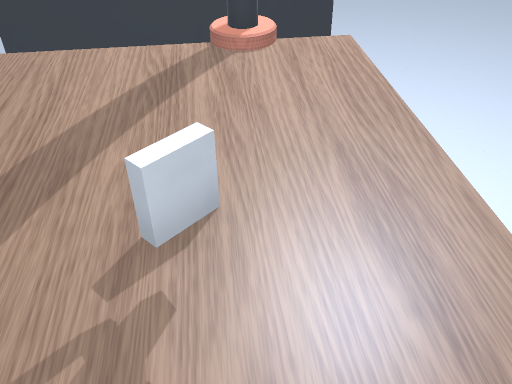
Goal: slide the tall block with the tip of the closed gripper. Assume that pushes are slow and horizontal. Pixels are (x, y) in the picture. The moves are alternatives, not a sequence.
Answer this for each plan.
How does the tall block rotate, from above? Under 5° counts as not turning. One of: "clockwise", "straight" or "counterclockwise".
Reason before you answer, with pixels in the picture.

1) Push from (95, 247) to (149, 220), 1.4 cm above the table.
Center of mass: (176, 184)
The line of the push goes through the center of mass.
That leaves almost no lever to turn it.
Answer: straight

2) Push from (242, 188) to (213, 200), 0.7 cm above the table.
Center of mass: (176, 184)
The line of the push goes through the center of mass.
That leaves almost no lever to turn it.
Answer: straight
